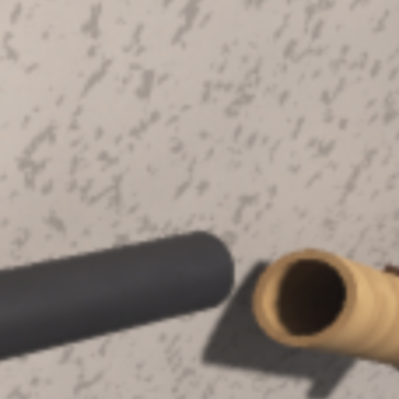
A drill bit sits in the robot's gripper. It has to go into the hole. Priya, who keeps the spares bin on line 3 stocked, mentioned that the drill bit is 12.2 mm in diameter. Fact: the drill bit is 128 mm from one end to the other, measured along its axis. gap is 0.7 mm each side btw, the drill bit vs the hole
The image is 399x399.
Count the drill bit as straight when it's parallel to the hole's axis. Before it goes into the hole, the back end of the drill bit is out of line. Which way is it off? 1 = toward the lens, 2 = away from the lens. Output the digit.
2
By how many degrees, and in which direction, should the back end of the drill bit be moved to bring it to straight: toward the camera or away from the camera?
7°, toward the camera
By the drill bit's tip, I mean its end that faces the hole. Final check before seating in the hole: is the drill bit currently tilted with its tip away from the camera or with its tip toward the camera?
It is tilted with its tip 7° toward the camera.
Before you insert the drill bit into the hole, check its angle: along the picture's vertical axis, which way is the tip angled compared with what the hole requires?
Up
